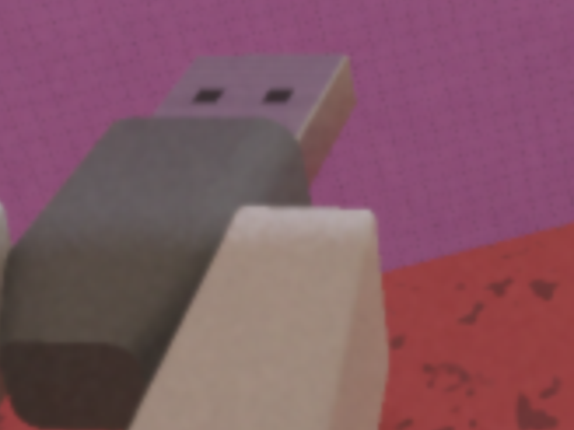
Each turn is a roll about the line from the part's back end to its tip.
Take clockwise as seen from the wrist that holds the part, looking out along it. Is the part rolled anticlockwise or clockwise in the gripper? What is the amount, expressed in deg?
anticlockwise, 4 degrees
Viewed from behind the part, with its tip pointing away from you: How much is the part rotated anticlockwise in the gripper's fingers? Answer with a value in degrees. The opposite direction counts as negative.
4
